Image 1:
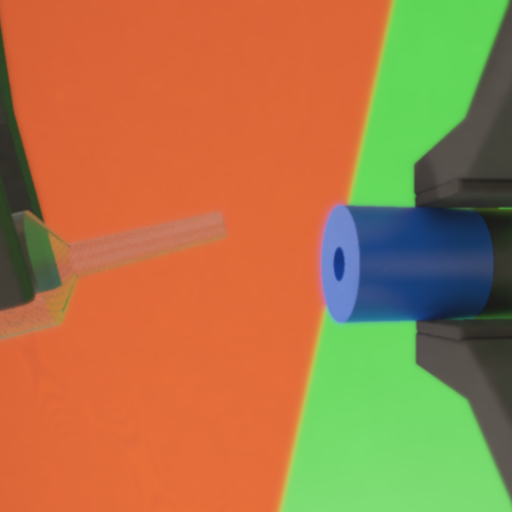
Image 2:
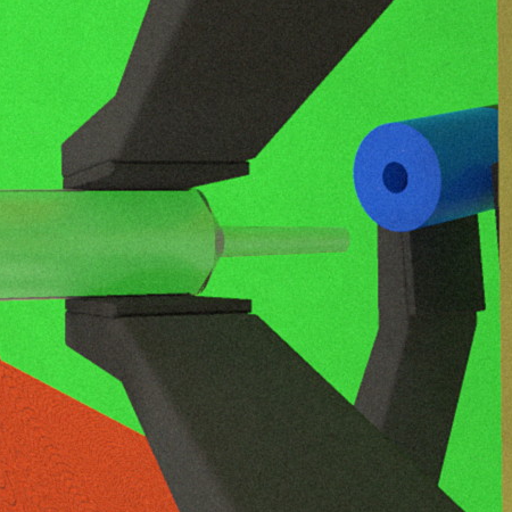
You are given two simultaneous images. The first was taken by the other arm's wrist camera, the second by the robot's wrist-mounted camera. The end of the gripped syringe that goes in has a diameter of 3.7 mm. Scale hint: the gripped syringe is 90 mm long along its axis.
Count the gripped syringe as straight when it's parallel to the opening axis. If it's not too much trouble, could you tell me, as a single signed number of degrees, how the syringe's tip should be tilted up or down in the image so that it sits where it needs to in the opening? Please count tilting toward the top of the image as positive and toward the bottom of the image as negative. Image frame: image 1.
-15°
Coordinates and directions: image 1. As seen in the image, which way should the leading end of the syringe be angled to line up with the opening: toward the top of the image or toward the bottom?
bottom
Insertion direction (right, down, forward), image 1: [0.93, -0.01, 0.37]
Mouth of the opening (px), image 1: (339, 264)
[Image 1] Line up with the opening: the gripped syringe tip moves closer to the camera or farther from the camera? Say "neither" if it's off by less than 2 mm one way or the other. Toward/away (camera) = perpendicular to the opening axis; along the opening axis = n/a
Farther
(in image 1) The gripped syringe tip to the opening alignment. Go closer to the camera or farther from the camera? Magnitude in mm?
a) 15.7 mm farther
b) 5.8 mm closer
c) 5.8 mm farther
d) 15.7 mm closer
c
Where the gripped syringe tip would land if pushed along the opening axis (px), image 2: (429, 218)
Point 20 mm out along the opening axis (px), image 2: (279, 202)
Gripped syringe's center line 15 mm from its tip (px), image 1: (84, 258)
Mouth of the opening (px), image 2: (395, 177)
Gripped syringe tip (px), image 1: (224, 224)
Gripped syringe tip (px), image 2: (343, 239)
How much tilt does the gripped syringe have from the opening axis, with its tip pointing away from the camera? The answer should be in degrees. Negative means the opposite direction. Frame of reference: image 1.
-10
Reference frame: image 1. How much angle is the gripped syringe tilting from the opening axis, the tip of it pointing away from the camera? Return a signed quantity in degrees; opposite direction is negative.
-10
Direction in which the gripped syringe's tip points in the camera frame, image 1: [0.95, -0.25, 0.18]
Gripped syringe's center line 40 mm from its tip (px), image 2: (17, 244)
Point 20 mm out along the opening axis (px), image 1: (170, 264)
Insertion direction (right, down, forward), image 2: [0.87, -0.20, 0.45]
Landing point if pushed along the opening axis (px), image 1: (355, 226)
